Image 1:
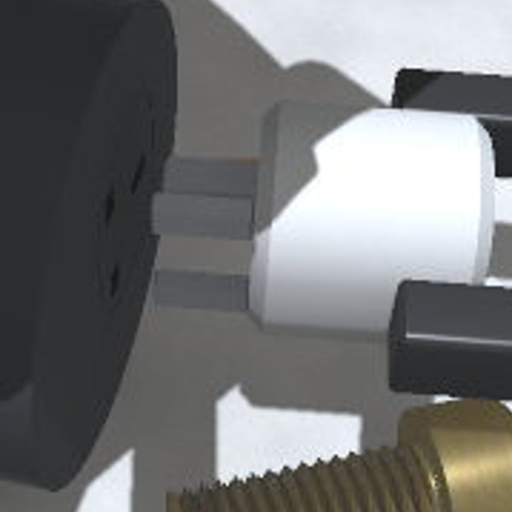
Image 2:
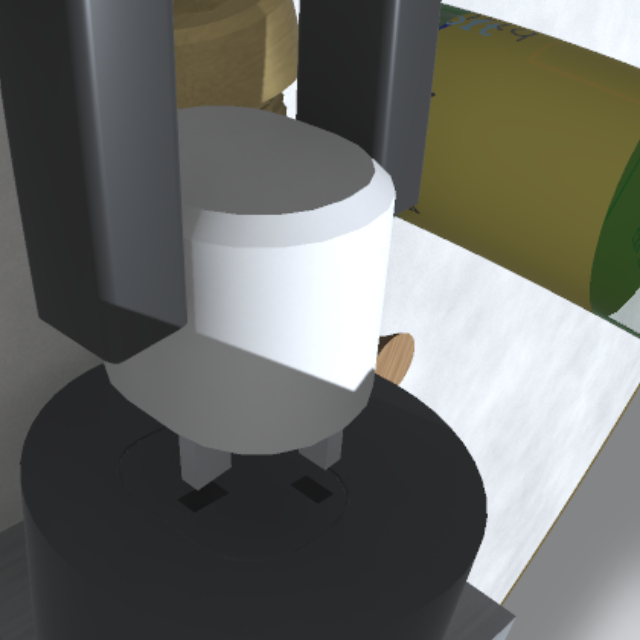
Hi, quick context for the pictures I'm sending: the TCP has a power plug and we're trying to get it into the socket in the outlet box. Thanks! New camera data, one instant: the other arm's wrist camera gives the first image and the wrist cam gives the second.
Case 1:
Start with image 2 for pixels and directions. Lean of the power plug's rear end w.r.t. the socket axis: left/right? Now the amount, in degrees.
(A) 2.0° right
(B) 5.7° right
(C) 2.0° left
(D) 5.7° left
D
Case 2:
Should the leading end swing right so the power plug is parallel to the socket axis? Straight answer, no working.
no
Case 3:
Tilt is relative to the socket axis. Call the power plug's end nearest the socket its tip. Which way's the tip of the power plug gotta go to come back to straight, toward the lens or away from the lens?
Toward
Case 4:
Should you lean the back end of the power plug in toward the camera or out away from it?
away
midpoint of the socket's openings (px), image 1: (127, 204)
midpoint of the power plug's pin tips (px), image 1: (159, 209)
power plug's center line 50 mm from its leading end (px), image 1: (432, 231)
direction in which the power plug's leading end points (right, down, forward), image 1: [-1.00, -0.08, 0.01]
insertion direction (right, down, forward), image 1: [-0.98, -0.19, 0.11]
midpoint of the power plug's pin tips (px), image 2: (237, 453)
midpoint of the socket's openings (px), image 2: (233, 479)
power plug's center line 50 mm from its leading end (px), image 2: (234, 200)
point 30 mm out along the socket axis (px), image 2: (251, 336)
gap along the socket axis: 0.61 cm
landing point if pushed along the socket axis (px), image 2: (234, 480)
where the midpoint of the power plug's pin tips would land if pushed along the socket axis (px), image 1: (127, 203)
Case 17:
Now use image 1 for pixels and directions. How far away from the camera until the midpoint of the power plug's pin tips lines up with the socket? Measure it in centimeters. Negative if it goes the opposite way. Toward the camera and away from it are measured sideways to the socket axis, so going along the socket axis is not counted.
0.02
